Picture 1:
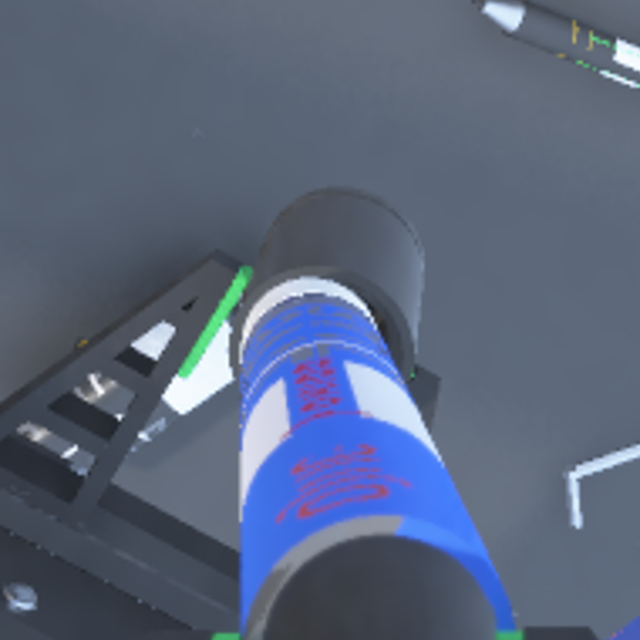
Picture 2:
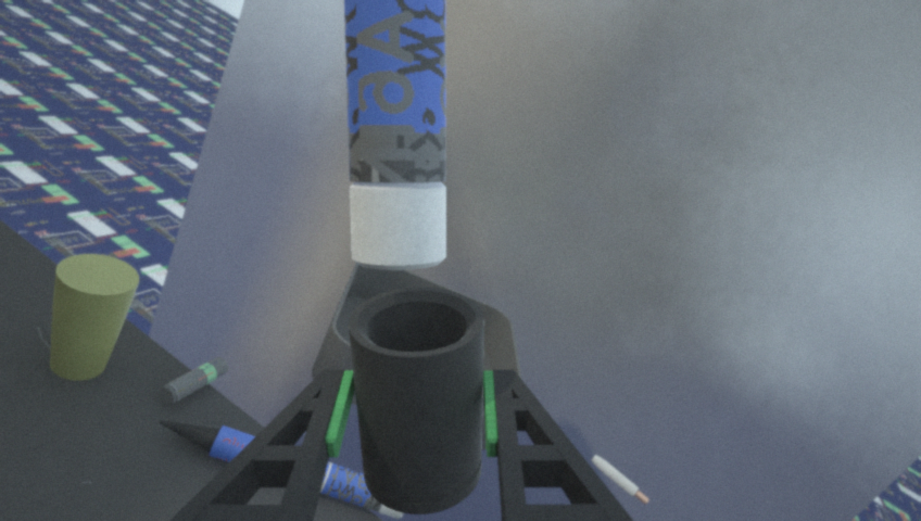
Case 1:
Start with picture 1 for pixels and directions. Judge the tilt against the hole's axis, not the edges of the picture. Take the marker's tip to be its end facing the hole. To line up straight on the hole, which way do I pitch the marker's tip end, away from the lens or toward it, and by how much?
Toward the lens, 14°
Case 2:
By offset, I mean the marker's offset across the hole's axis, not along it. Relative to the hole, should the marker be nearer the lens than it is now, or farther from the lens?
Farther
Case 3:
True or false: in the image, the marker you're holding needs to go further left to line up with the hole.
False
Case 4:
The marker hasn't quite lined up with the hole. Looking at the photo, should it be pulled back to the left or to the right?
It should be pulled back to the right.
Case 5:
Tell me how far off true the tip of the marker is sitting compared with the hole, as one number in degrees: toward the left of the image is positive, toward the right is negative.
5°
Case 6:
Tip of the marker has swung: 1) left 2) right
1
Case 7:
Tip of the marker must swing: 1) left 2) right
2
